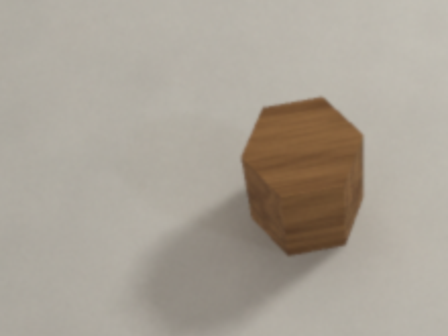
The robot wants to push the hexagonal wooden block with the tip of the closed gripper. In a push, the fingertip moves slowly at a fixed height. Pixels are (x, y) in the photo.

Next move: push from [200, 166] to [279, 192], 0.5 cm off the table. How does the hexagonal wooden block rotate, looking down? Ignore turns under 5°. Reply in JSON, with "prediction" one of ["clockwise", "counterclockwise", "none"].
{"prediction": "none"}

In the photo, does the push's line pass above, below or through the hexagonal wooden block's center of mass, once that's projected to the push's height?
Through it

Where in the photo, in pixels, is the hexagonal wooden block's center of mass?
[305, 177]

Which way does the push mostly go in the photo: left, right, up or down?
right
